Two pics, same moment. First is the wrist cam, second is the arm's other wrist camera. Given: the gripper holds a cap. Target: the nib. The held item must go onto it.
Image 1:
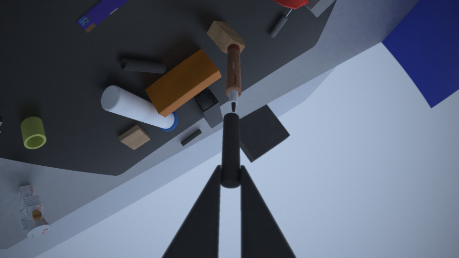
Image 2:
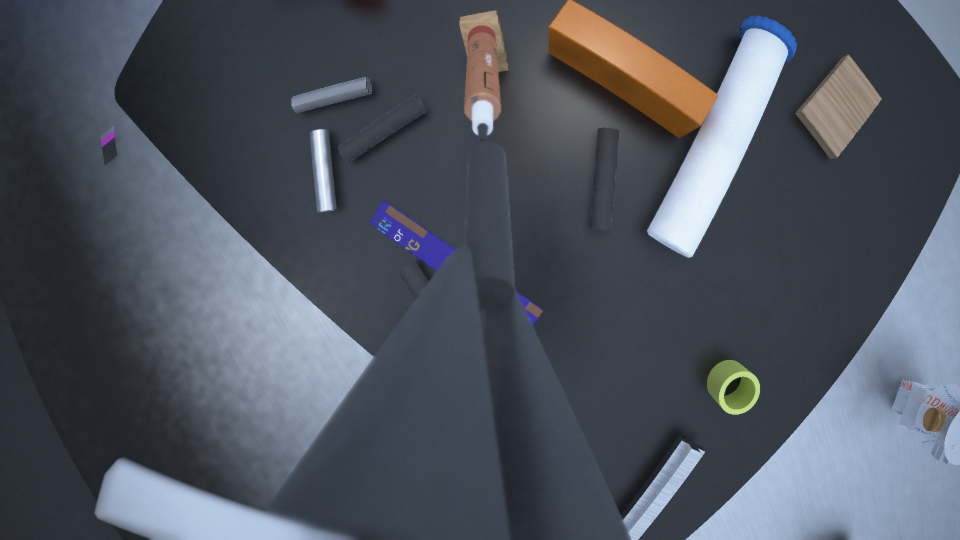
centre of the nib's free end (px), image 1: [233, 111]
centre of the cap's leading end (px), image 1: [231, 117]
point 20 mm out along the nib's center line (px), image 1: [233, 131]
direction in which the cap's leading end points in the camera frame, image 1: [0.01, -0.76, 0.66]
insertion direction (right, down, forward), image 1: [0.01, -0.76, 0.66]
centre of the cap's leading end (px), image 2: [486, 156]
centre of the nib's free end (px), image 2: [482, 141]
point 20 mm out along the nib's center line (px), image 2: [483, 179]
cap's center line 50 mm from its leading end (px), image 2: [488, 283]
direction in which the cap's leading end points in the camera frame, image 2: [0.00, -0.74, 0.67]
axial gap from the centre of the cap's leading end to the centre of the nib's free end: 7.0 mm
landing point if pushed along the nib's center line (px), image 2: [486, 144]
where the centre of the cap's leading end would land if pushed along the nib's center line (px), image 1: [231, 111]
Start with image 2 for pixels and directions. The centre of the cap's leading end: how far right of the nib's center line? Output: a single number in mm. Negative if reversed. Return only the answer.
1.1
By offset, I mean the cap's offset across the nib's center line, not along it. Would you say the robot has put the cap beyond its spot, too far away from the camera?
Yes
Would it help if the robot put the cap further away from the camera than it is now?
No
